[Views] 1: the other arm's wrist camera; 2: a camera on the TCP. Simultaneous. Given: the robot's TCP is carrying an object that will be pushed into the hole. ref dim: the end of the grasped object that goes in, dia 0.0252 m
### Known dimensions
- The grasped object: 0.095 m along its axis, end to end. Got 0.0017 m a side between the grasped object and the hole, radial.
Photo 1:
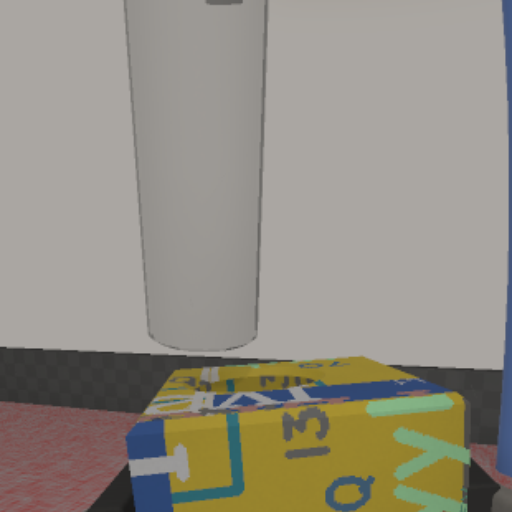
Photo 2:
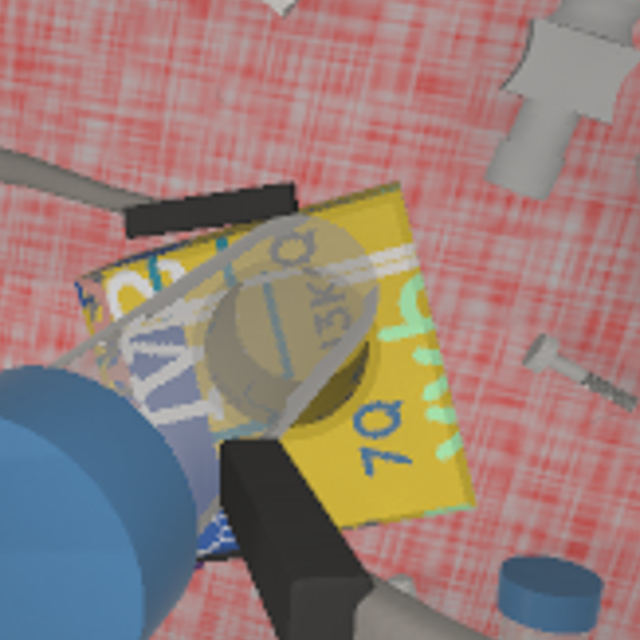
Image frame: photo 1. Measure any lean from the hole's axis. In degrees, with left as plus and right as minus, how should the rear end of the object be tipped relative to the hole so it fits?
+4.9°
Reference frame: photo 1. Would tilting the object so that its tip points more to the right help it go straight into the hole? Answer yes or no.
yes
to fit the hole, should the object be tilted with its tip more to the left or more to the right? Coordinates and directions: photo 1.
right
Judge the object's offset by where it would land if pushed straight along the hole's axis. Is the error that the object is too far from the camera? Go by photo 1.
Yes
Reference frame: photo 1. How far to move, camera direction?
7 mm toward the camera.
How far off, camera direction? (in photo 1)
7 mm too far from the camera.
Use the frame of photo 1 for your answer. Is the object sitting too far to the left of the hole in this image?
Yes
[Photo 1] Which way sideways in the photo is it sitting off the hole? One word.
left
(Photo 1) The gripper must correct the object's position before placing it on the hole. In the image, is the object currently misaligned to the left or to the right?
To the left
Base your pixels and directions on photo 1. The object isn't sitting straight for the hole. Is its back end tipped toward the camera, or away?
Toward
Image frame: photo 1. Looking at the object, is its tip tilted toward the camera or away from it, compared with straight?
away
